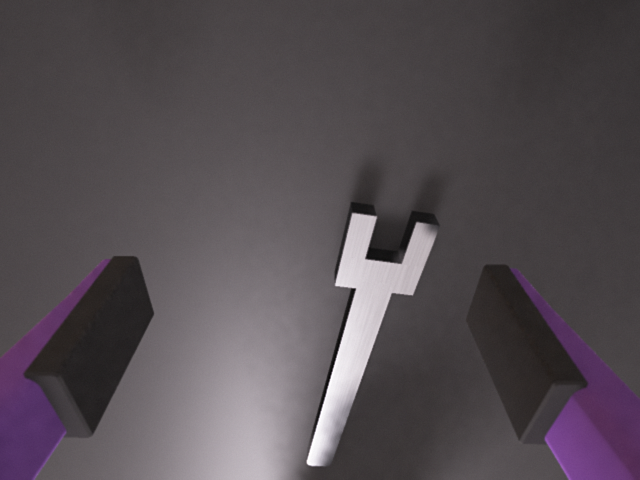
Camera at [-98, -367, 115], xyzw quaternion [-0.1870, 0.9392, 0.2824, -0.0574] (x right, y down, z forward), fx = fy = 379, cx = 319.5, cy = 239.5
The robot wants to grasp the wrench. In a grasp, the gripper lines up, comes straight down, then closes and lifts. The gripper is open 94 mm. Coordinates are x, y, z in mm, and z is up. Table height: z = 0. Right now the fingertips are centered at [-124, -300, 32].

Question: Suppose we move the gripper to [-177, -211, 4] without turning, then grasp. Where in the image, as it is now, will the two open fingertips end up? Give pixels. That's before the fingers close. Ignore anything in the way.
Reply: [252, 407] and [440, 410]

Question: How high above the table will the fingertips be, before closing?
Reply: 4 mm

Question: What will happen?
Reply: It's held firmly, and lifts cleanly.
